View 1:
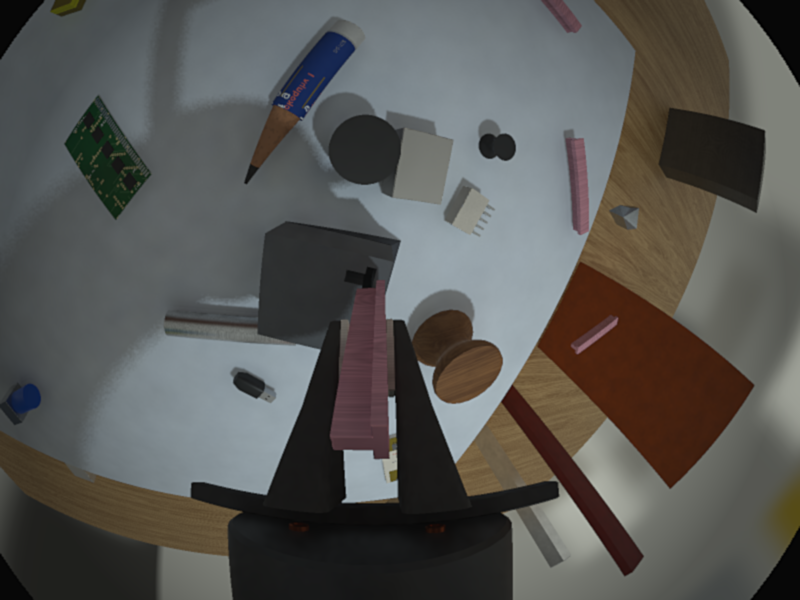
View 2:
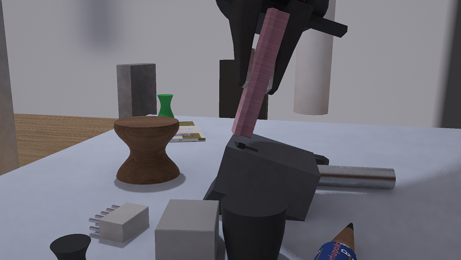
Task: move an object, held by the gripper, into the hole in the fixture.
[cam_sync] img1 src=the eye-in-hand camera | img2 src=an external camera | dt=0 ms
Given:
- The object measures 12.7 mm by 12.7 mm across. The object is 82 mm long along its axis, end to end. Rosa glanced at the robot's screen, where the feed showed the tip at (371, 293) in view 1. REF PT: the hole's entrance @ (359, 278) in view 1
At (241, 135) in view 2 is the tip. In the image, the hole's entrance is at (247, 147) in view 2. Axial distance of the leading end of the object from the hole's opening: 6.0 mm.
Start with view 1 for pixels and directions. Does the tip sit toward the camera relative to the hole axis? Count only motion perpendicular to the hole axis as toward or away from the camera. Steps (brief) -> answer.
View 1: tip at (371, 293), hole at (359, 278)
View 2: tip at (241, 135), hole at (247, 147)
Let g be the gap along the axis, d the offset away from view 1's camera, and s the offset to the right in view 1
s ≈ 6.4 mm
In view 1 it looks 5.3 mm out along the axis: 0.36 g + 0.93 d - 0.06 s = 5.3
In view 2 it looks 6.7 mm out along the axis: 0.96 g + 0.26 d - 0.02 s = 6.7
Solving: g = 6.1 mm, d = 3.8 mm
Answer: No
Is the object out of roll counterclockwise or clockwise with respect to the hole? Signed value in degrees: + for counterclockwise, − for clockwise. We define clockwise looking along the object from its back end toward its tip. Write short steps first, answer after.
Across its tip, its midline runs from (357, 293) to (385, 292)
Matched to the hole, that would run from (357, 290) to (384, 296)
So it's rolled about 16° counterclockwise
Answer: 16
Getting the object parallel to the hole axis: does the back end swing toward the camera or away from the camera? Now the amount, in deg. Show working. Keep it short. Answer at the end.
If it were straight, the object would be seen about 23° from end-on
It's seen about 23° from end-on
Its back end leans 23 - 23 = 0°
Answer: 0°
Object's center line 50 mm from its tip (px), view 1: (365, 358)
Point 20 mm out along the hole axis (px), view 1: (355, 296)
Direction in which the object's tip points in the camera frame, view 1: [-0.03, -0.44, 0.90]
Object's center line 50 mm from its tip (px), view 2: (263, 61)
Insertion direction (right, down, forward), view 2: [-0.28, 0.93, 0.23]
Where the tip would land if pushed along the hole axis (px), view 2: (238, 143)
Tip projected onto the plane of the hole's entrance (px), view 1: (371, 288)
